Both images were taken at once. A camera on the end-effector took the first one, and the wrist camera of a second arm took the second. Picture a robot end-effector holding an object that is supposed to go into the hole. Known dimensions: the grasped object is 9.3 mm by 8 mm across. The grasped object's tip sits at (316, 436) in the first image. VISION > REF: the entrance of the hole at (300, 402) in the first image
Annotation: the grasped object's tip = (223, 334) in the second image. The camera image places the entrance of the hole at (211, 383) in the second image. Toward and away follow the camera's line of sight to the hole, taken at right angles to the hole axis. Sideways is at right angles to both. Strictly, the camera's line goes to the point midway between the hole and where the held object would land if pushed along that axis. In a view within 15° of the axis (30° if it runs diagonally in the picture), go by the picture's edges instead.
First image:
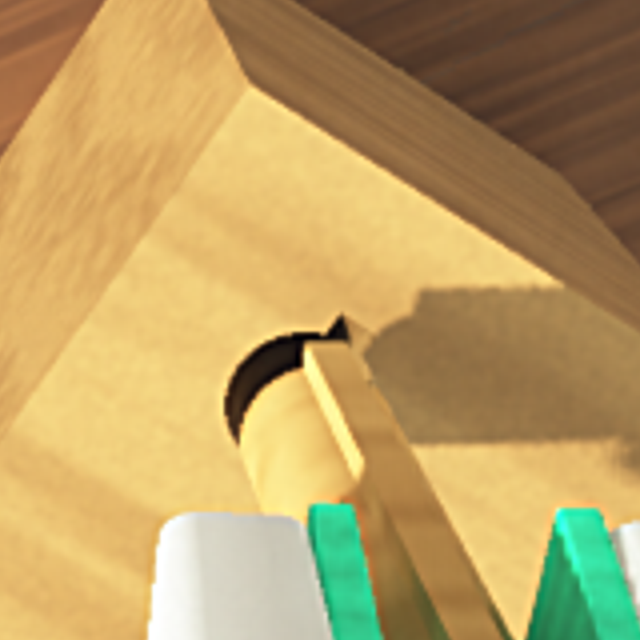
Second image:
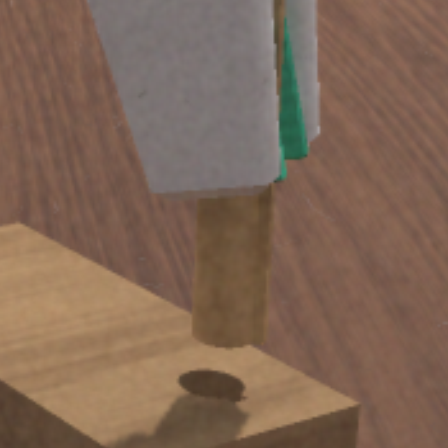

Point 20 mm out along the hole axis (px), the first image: (366, 568)
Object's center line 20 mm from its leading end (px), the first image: (404, 629)
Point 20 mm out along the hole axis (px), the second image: (224, 233)
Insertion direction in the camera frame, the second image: [-0.04, 0.97, 0.24]
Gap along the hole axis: 7 mm
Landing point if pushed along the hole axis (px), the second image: (219, 384)
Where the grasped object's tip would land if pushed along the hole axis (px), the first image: (296, 386)

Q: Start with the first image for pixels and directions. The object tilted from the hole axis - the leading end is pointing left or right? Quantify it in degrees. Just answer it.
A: Left, 1 degree

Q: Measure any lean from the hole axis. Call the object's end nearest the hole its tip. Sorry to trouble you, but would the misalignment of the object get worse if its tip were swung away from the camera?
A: No

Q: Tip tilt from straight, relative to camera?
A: 2° toward the camera.

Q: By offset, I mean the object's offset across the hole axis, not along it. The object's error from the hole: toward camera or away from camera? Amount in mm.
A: Toward camera, 1 mm.

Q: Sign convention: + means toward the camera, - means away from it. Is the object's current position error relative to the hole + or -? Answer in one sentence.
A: The error is +.

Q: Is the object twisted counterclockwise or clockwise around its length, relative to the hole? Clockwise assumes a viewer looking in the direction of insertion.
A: Counterclockwise
